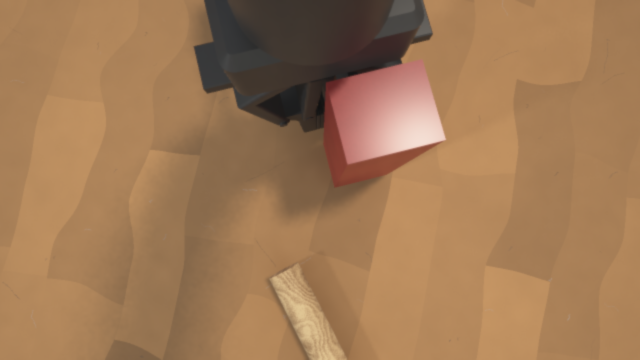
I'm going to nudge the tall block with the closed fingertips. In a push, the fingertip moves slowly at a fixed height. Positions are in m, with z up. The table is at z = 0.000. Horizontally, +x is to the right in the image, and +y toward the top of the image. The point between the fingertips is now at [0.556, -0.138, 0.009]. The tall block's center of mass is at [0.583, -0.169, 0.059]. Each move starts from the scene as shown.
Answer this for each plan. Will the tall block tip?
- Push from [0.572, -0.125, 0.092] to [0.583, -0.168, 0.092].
Yes
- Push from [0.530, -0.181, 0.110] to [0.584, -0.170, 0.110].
Yes
